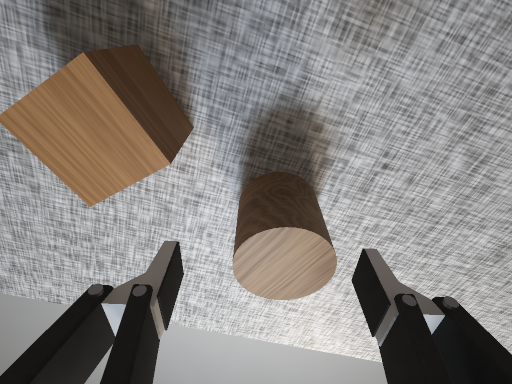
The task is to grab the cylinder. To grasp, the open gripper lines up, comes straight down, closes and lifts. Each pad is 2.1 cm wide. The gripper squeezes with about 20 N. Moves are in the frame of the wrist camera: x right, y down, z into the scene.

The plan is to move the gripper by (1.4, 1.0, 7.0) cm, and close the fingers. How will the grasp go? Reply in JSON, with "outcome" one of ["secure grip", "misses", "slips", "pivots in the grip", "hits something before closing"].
{"outcome": "secure grip"}

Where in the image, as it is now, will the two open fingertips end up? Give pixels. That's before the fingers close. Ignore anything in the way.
(228, 248) and (339, 252)

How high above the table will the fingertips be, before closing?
5.3 cm

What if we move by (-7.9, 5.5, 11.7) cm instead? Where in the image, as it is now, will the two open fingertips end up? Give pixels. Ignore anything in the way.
(131, 286) and (221, 290)

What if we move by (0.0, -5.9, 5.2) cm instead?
(203, 150) and (326, 155)
